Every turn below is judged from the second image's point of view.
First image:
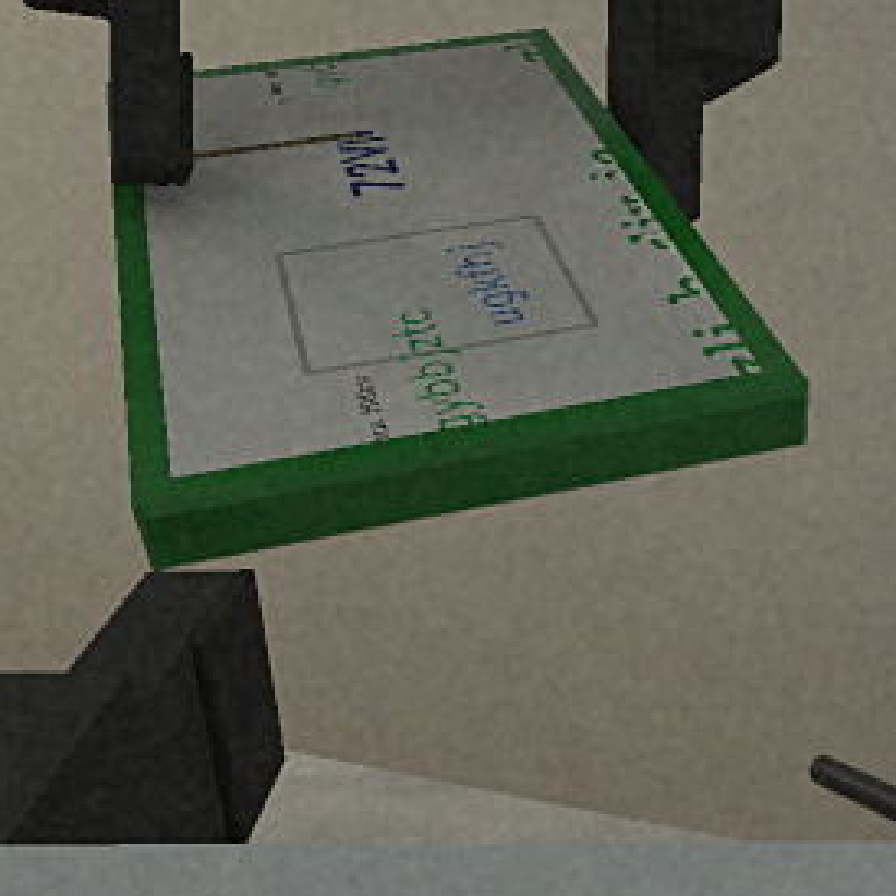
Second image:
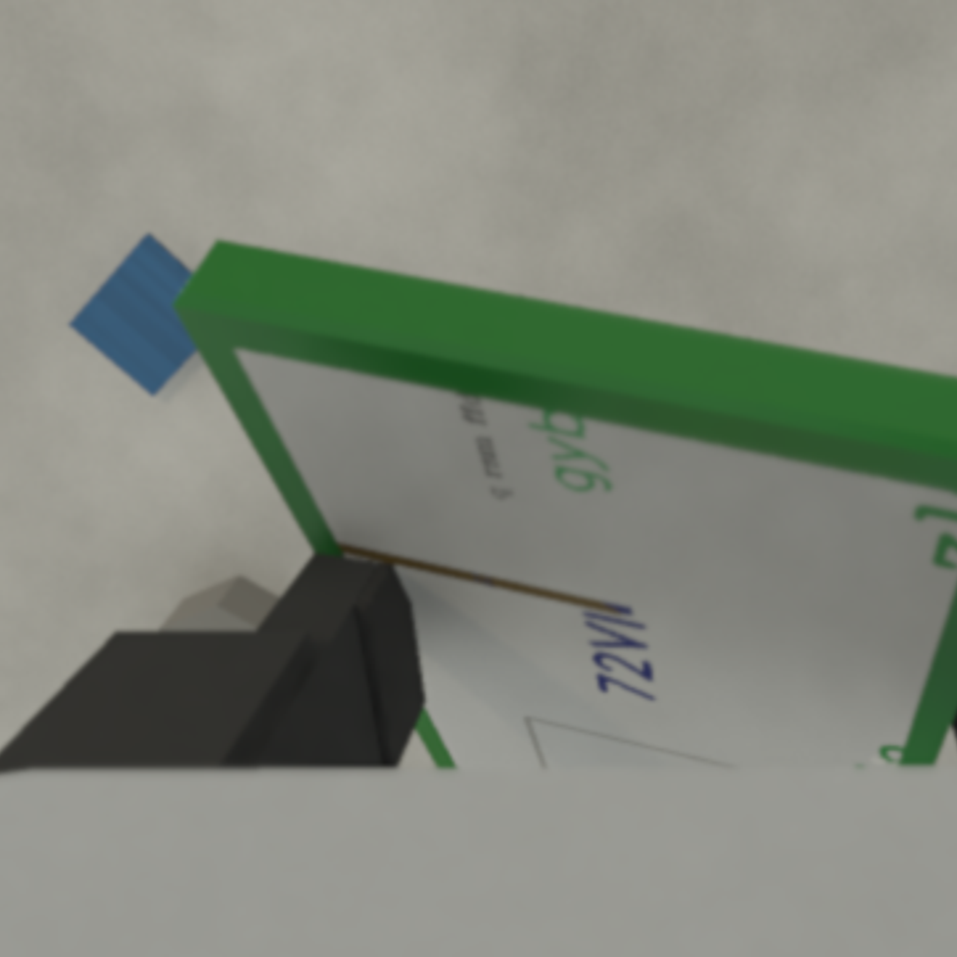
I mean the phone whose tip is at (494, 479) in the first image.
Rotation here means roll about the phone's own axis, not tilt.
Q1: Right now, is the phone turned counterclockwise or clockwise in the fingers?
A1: clockwise
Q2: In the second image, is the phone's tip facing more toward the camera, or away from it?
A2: away
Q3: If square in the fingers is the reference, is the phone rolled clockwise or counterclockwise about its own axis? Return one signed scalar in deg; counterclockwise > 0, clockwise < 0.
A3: -15
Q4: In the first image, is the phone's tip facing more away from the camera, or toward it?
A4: toward
